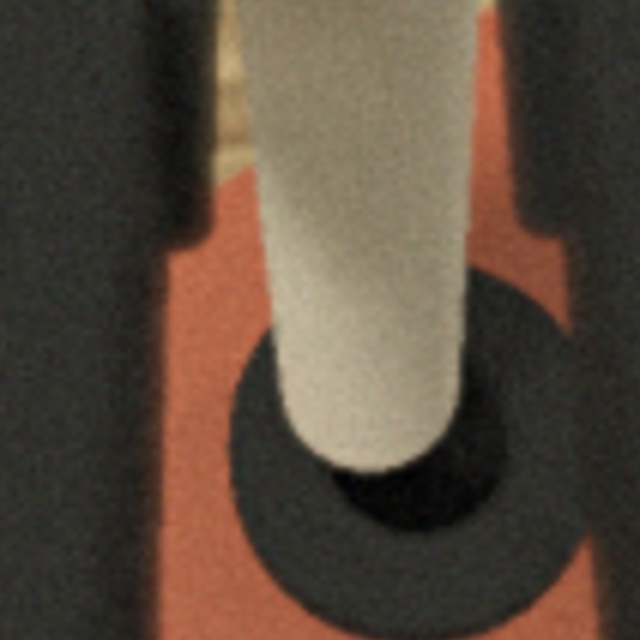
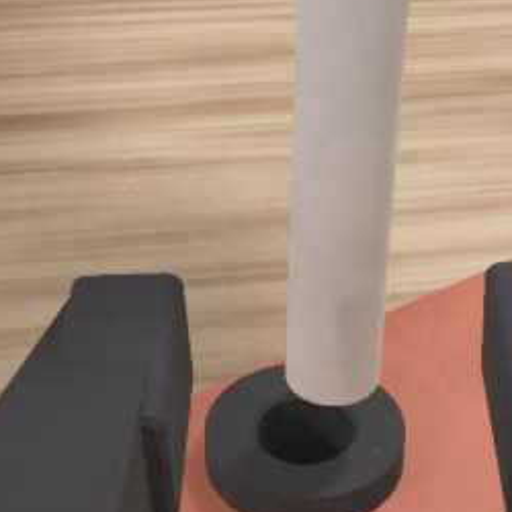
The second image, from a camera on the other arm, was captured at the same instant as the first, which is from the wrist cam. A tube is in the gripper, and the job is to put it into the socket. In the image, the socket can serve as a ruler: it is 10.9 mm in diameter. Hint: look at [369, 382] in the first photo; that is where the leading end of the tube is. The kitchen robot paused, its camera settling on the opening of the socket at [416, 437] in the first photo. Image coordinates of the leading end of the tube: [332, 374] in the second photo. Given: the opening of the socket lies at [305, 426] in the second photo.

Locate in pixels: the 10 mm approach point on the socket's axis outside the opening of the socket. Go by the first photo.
[420, 389]
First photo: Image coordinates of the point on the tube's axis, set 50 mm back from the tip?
[358, 45]
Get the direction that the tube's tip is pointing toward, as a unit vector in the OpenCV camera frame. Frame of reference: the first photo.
[0.00, 0.50, 0.87]
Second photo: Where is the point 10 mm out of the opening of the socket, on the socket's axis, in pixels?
[306, 356]
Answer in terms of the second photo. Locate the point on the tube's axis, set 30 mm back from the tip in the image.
[345, 129]
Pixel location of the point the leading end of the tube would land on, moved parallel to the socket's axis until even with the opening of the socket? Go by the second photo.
[330, 432]
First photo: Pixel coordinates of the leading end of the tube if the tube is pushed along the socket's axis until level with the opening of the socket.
[368, 422]
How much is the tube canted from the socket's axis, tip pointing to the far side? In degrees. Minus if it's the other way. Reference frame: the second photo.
0.0
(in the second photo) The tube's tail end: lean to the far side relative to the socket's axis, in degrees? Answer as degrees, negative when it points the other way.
0.0
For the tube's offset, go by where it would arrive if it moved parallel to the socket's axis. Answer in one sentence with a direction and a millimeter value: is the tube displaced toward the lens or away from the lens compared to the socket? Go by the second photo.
It is displaced 1 mm toward the lens.
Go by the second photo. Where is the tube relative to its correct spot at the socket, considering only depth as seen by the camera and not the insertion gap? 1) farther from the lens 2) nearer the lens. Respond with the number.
2
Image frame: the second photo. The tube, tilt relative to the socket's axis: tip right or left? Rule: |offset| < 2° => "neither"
neither
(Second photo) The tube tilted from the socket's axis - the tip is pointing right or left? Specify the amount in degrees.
Left, 1.1°
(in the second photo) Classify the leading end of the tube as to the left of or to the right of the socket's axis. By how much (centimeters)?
Right, 0.3 cm
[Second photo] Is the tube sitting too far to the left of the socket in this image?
No
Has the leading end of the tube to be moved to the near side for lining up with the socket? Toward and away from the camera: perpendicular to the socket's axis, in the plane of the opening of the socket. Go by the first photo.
Yes
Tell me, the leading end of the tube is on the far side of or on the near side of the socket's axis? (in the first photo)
Far side
